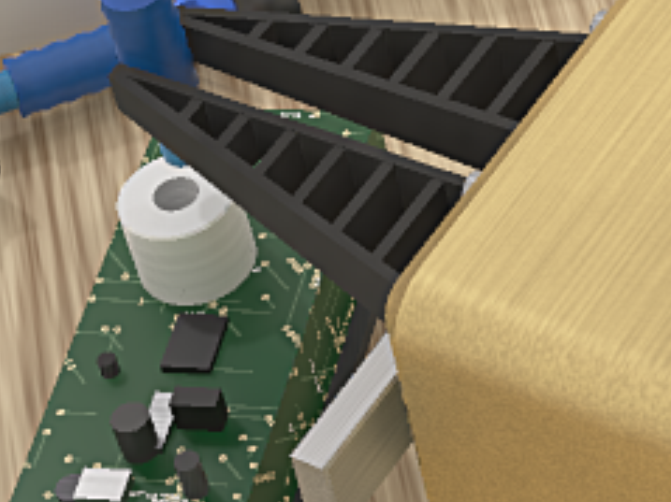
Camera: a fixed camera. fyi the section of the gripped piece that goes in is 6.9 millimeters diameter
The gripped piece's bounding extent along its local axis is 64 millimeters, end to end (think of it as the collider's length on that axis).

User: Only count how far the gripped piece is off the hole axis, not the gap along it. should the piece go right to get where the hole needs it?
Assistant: no
